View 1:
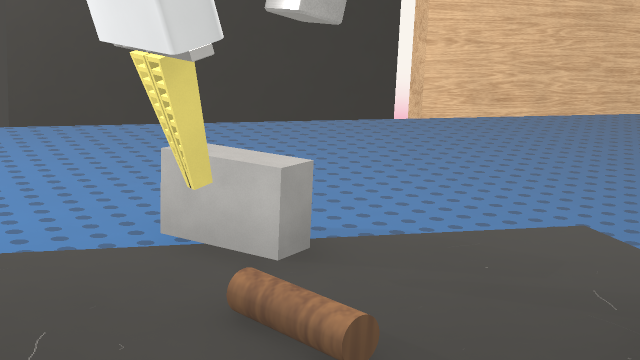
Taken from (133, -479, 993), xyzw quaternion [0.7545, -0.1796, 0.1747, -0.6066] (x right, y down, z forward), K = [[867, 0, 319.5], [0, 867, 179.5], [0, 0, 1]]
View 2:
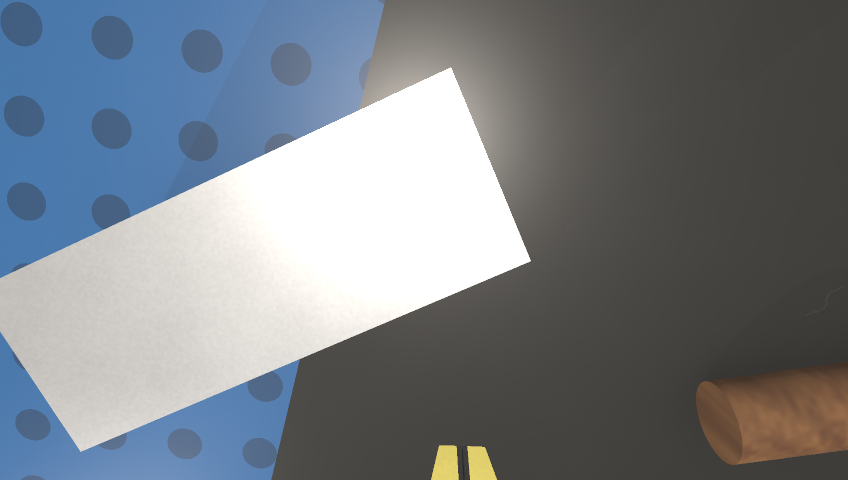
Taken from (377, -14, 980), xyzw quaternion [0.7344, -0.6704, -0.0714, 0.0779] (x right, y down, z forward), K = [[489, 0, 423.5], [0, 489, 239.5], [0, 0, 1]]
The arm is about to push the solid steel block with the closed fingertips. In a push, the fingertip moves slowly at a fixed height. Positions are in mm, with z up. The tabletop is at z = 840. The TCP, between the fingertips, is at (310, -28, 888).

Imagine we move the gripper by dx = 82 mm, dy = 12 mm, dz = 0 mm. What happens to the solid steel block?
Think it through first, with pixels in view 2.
The push goes from (460, 464) to (441, 54).
In view 2, it goes mostly up.
The center of mass is at (292, 242). Projected to the push's height, it's at (264, 264).
The push's line passes right of the center of mass.
Pushing up, right of the center of mass, turns it counterclockwise.
Answer: It slides, and turns counterclockwise by about 40° (seen from above).
